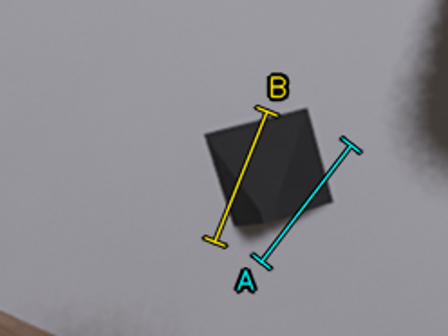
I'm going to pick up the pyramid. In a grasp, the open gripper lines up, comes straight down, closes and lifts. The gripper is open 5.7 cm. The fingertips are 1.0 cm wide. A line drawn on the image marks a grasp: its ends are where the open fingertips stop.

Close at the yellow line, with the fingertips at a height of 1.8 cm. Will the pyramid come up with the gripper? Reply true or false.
false
